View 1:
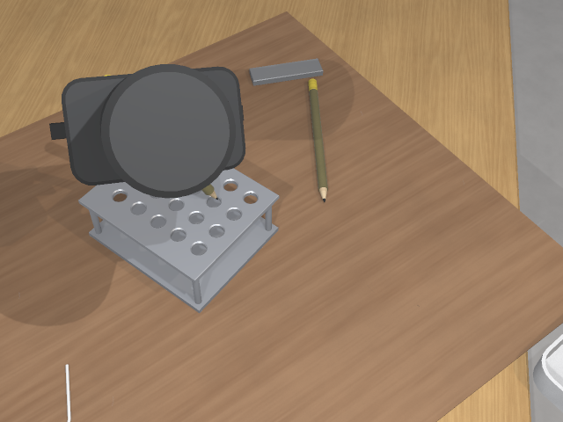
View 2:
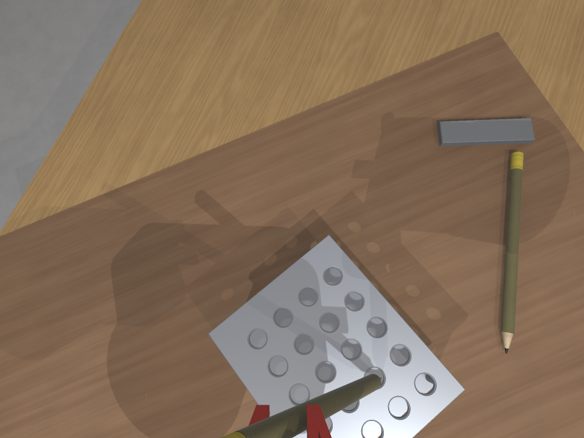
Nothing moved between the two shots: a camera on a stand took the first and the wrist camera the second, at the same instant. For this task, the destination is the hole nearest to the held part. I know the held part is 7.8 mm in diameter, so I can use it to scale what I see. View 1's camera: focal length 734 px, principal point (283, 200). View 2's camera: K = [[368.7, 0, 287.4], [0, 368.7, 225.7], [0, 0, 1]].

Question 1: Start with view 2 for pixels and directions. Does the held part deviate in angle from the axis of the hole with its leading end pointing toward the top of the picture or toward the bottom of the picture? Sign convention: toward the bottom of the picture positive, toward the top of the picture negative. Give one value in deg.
-1
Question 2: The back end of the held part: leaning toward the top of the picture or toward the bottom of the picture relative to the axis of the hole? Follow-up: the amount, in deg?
down, 1 degree
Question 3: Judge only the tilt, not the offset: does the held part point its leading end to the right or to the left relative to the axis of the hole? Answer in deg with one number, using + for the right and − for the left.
25
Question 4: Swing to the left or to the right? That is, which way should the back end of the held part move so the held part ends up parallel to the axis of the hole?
right
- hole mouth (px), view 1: (213, 201)
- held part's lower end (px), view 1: (217, 199)
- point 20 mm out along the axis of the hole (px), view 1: (212, 183)
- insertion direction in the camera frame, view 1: [-0.02, 0.62, 0.78]
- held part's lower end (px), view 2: (380, 378)
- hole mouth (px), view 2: (374, 377)
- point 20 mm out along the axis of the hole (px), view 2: (380, 383)
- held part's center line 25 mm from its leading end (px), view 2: (366, 385)
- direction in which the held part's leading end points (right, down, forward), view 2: [0.49, 0.21, 0.85]
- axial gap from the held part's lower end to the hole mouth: 1 mm
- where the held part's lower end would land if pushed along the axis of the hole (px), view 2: (380, 378)
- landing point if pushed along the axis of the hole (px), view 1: (217, 200)
